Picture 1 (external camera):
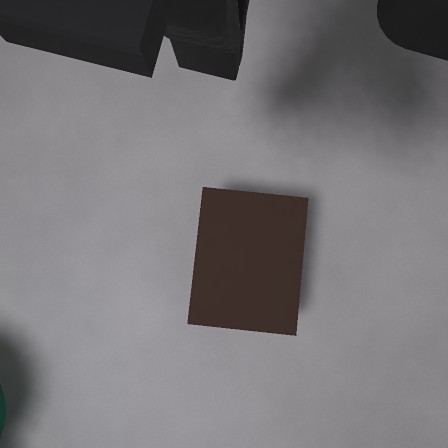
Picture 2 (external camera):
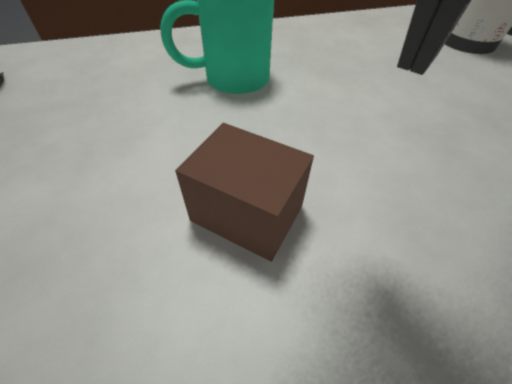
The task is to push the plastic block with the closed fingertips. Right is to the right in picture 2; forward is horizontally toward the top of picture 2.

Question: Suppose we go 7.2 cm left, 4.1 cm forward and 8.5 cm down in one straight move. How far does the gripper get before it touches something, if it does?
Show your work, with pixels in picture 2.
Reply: Path of the gripper's tip: [417, 60] to [235, 153]
Height above the table: 11.3 cm to 2.7 cm
After 8.9 cm, a finger hits the plastic block at [254, 147].
Answer: About 8.9 cm
